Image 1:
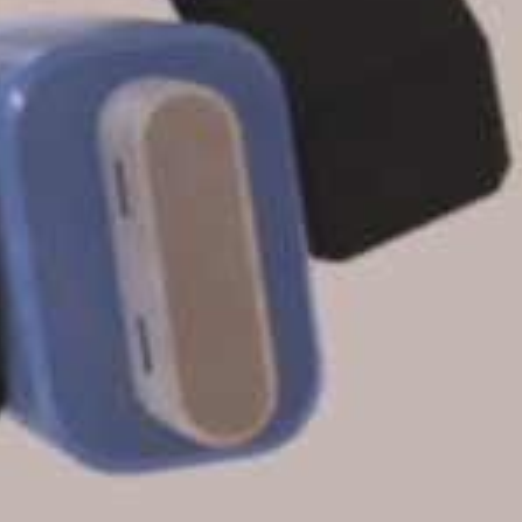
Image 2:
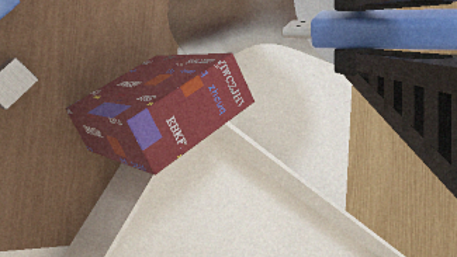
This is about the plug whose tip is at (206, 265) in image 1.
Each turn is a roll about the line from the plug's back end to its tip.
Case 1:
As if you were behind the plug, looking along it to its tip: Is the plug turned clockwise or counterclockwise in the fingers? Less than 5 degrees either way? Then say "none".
counterclockwise
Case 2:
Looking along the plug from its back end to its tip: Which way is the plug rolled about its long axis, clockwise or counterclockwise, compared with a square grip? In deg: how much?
16.0 degrees counterclockwise
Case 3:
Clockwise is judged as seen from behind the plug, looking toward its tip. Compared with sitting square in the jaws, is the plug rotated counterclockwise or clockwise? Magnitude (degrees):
16.0 degrees counterclockwise
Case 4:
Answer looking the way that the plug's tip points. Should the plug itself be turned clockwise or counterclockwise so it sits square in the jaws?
clockwise
